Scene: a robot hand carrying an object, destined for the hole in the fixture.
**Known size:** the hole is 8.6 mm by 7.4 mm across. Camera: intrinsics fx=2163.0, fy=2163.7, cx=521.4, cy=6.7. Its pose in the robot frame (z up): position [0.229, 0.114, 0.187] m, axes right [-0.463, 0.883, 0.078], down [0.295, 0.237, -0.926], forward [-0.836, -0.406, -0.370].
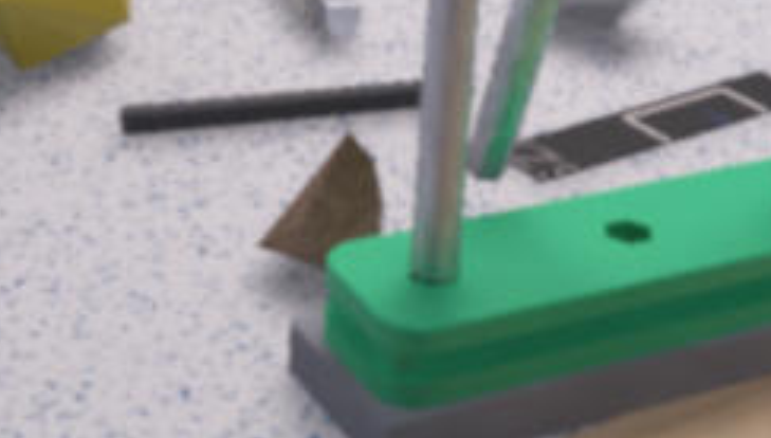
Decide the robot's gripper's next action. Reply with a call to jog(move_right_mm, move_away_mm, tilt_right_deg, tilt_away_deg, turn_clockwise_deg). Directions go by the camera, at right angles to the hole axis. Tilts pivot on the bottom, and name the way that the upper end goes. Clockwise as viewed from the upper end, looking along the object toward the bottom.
jog(25.0, -15.3, -10, 11, -19)
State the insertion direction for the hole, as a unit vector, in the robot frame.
[0.00, 0.00, -1.00]
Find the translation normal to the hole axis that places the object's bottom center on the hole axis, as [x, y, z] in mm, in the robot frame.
[3.6, 29.0, 0.0]
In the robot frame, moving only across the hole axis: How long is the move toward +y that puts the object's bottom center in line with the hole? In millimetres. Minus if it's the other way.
29.0
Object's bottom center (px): (484,170)
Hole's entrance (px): (628,231)
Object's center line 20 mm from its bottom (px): (512,78)
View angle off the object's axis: 53°
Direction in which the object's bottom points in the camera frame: [-0.25, 0.81, 0.54]
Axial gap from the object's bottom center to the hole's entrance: 1.0 mm
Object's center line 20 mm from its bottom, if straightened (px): (492,63)
